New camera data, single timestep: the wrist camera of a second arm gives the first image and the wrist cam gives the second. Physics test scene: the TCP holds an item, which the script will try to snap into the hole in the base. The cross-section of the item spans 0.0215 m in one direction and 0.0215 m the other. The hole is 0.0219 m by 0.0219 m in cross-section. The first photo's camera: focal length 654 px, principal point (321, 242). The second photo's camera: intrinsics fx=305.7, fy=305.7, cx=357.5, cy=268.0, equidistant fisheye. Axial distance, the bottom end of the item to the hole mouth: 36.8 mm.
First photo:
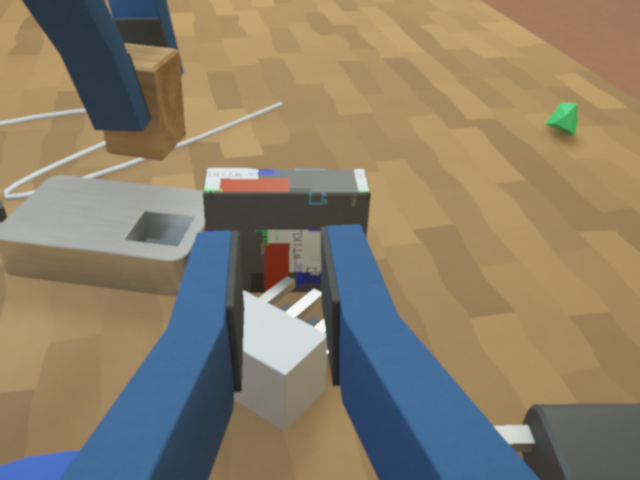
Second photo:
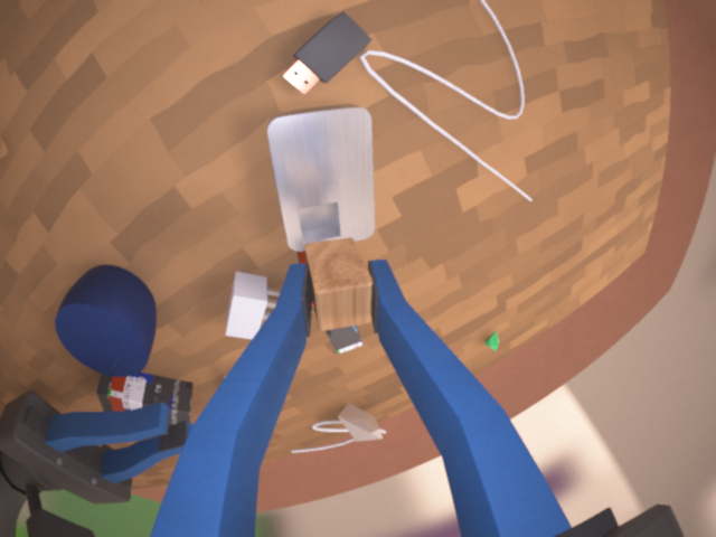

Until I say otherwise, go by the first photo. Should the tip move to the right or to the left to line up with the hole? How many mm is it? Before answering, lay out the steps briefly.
Tip at (147, 145), hole at (160, 227)
Gap along the axis ≈ 36.8 mm
Pushed straight in, it lands at (157, 229)
Its miss has a component of 2.7 px to the left
Scale that way ≈ 2.56 px/mm
Offset = 2.7 / 2.56 = 1.1 mm
So: right, 1.1 mm
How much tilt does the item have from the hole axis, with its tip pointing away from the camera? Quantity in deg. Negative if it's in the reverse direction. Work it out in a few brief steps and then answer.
If it were straight, the item would be seen about 64° from end-on
It's seen about 64° from end-on
Its back end leans 64 - 64 = 0°
So: 0
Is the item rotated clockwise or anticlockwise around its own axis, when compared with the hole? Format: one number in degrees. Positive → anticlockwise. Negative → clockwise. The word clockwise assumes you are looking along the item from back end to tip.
-4
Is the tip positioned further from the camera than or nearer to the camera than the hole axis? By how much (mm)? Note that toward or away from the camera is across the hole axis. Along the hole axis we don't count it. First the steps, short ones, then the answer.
The first photo: tip at (147, 145), hole at (160, 227)
The second photo: tip at (329, 259), hole at (319, 223)
Let g be the gap along the axis, d the offset away from the first photo's camera, and s the offset to the right in the first photo
s ≈ -1.0 mm
In the first photo it looks 30.5 mm out along the axis: 0.84 g + 0.54 d = 30.5
In the second photo it looks -1.1 mm across the axis (right is positive): 0.97 d + 0.25 s = -1.1
Solving: g = 36.9 mm, d = -0.9 mm
So: nearer, 0.9 mm
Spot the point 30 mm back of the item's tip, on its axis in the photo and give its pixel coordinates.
(138, 66)
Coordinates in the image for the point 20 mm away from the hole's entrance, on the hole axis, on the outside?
(155, 184)
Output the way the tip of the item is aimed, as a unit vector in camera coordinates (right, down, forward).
[-0.04, 0.82, 0.57]
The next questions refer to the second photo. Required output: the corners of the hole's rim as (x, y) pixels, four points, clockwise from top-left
(298, 209), (337, 202), (340, 236), (303, 243)
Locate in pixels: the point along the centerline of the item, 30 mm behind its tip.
(343, 302)
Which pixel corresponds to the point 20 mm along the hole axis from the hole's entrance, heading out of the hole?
(325, 241)
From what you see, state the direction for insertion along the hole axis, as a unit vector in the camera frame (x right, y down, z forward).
[-0.25, -0.58, 0.77]
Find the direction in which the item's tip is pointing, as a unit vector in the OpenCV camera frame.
[-0.25, -0.58, 0.77]
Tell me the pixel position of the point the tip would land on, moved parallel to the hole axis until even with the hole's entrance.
(317, 222)
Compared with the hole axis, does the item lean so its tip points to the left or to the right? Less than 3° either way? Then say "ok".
ok
